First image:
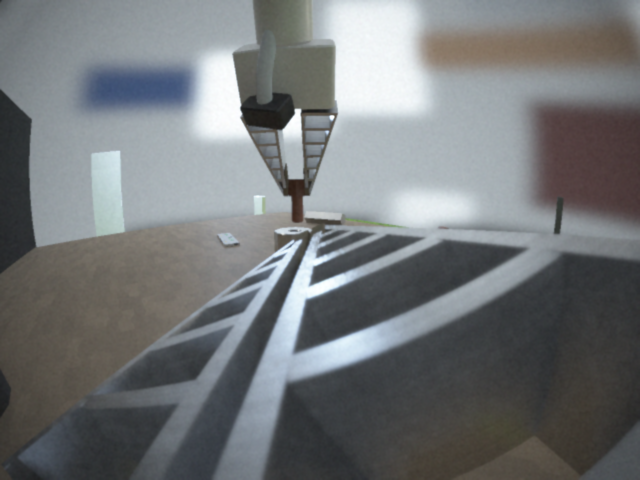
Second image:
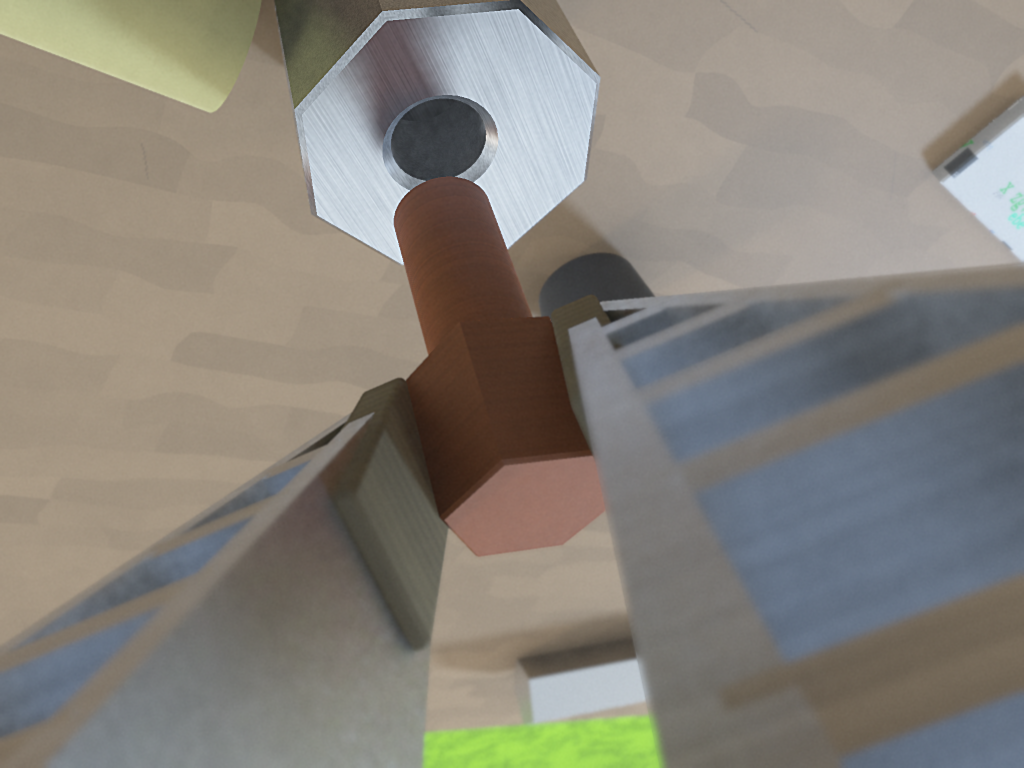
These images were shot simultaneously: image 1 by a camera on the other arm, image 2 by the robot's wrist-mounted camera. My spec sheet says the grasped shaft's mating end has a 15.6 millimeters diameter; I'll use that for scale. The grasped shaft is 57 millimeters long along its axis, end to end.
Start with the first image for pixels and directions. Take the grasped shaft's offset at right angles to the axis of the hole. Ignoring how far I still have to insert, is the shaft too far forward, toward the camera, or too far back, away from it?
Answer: It's too far back.

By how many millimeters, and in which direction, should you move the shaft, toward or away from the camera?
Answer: 2 mm toward the camera

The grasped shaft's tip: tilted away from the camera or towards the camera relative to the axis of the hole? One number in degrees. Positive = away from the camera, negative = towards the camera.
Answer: 0.0

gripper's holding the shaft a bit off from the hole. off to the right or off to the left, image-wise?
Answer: to the right

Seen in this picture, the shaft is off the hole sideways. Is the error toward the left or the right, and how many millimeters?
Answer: Toward the right, 4 mm
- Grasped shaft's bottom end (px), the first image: [297, 222]
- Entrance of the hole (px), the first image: [294, 230]
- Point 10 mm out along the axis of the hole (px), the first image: [294, 223]
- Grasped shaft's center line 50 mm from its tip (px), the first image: [297, 184]
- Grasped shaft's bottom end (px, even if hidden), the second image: [440, 210]
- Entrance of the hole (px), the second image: [441, 147]
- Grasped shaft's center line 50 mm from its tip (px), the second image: [521, 464]
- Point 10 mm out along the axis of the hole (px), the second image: [454, 185]
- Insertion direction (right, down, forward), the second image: [-0.25, -0.75, 0.61]
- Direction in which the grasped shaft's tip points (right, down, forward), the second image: [-0.25, -0.75, 0.61]
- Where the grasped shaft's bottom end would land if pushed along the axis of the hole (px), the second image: [427, 169]
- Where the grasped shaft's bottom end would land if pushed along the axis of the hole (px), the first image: [297, 230]
